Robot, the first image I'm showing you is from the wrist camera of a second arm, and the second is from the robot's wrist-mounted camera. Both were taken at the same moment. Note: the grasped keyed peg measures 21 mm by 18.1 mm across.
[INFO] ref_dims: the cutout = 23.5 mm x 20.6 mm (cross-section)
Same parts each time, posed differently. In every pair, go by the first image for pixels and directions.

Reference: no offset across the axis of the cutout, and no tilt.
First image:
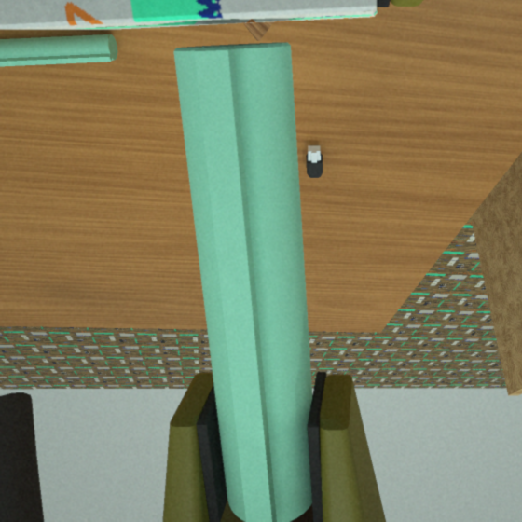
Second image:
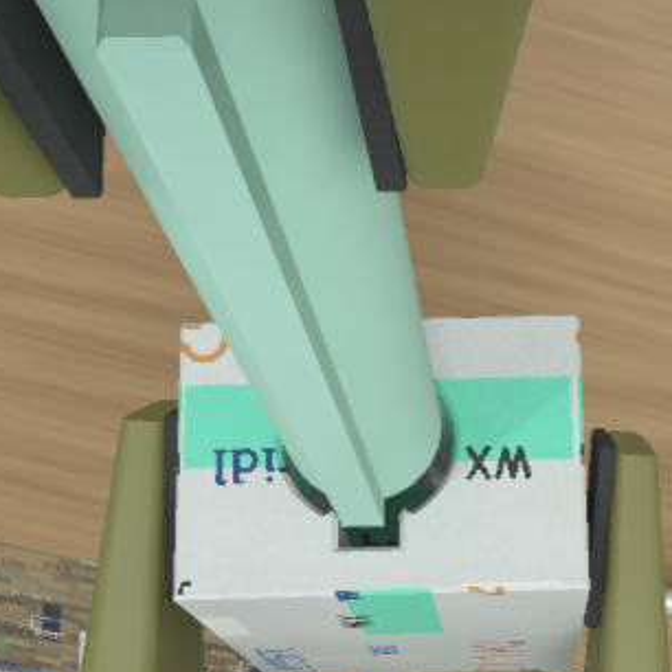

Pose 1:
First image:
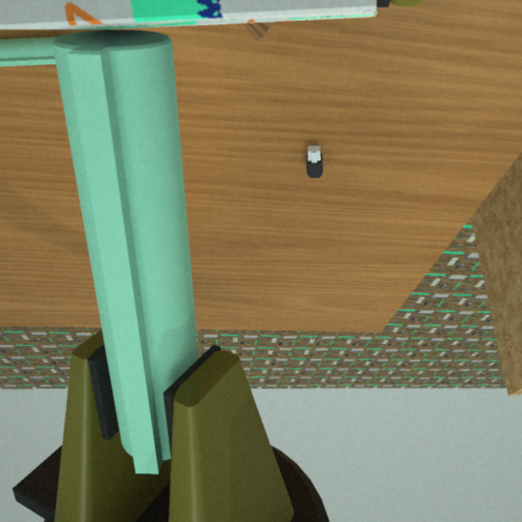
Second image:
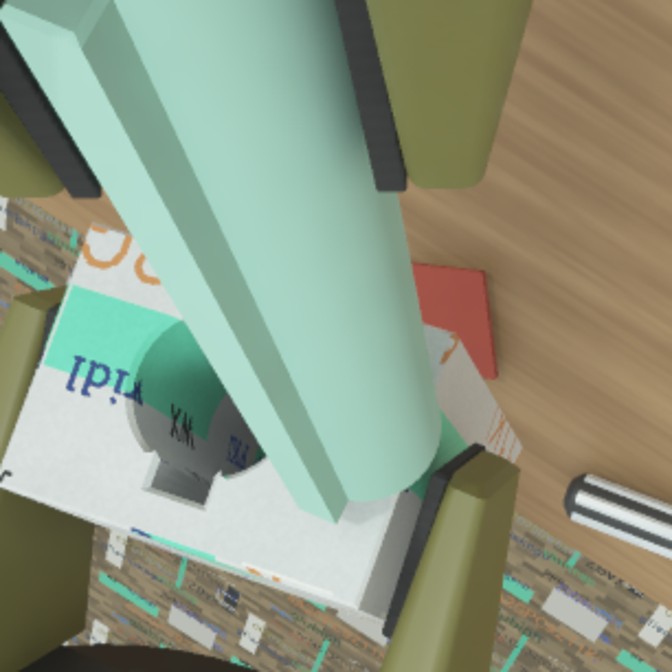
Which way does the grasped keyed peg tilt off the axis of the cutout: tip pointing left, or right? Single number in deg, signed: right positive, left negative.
2
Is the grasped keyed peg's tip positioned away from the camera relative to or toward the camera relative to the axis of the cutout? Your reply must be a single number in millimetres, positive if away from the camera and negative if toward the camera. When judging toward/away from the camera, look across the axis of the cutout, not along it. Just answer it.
7.9
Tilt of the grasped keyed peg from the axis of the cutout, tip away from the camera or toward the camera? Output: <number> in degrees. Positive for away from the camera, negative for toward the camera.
-9
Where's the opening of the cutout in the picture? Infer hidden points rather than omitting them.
x=230, y=21
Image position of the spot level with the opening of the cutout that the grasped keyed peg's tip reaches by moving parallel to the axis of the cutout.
x=112, y=27

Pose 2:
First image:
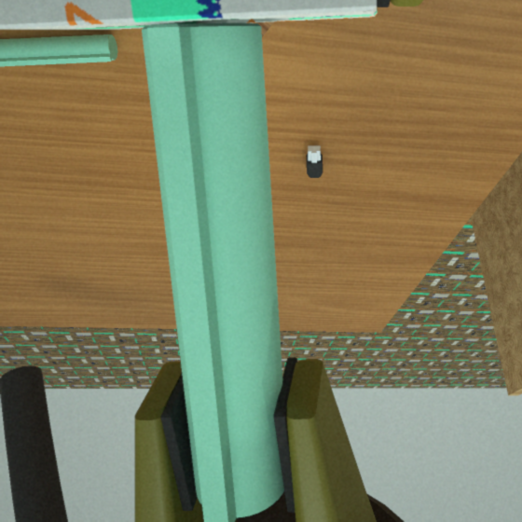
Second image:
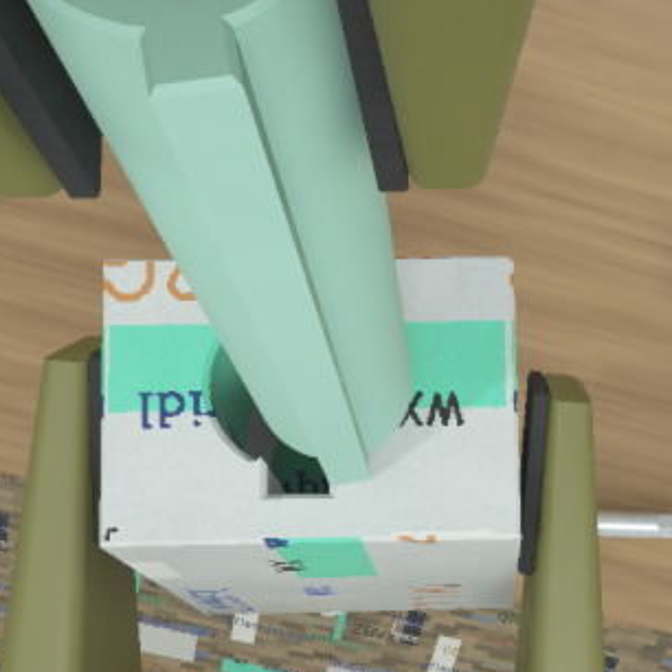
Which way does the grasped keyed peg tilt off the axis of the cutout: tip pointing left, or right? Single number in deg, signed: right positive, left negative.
1
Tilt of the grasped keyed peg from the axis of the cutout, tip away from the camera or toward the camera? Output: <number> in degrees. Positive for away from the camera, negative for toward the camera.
0
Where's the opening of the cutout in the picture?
x=230, y=21
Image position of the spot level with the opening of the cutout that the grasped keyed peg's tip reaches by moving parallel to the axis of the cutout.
x=202, y=22
